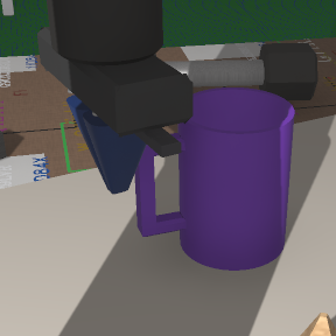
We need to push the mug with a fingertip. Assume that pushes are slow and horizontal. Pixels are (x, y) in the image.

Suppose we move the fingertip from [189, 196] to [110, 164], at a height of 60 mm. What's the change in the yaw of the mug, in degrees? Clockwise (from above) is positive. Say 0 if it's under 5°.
24
